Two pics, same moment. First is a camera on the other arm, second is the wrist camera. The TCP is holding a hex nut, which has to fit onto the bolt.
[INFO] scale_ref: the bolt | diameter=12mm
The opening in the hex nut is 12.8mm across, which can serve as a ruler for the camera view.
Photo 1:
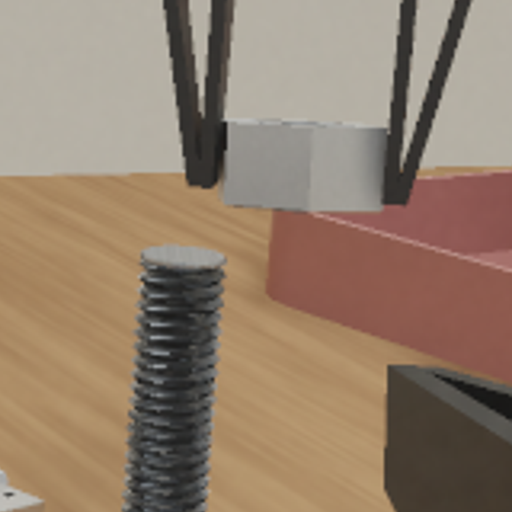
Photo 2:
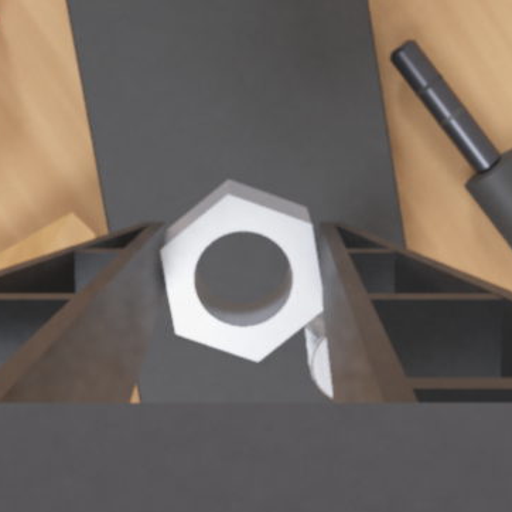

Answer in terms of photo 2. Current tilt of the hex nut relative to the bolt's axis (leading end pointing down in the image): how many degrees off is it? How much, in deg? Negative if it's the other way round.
-7
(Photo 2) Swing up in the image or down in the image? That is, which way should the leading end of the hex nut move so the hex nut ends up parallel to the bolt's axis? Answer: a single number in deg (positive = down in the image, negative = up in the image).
+7
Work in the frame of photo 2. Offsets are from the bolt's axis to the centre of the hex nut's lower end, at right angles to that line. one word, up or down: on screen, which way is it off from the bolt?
up
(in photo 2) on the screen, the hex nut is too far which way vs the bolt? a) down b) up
b
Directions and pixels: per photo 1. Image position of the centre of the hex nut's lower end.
(298, 206)
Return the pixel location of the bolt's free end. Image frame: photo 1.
(183, 254)
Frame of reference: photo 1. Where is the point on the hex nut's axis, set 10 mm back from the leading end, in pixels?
(302, 124)
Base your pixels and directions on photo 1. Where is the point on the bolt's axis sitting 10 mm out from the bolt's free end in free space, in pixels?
(189, 180)
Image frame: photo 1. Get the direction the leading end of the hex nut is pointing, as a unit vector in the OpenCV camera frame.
[-0.04, 0.99, 0.14]
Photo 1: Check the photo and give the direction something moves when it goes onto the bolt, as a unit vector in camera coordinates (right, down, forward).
[-0.05, 0.97, 0.26]
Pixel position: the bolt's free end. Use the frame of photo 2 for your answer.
(350, 365)
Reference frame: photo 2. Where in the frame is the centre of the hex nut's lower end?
(242, 258)
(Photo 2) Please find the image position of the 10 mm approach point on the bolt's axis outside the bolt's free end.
(355, 383)
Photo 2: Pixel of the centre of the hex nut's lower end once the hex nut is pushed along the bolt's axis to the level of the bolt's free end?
(245, 247)
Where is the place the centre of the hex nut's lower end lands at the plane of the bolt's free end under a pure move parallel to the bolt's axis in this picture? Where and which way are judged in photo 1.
(290, 294)
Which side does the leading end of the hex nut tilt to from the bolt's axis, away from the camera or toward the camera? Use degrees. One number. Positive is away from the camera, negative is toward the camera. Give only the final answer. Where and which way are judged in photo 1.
-7
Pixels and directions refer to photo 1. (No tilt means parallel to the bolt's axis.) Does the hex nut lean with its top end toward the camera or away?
away
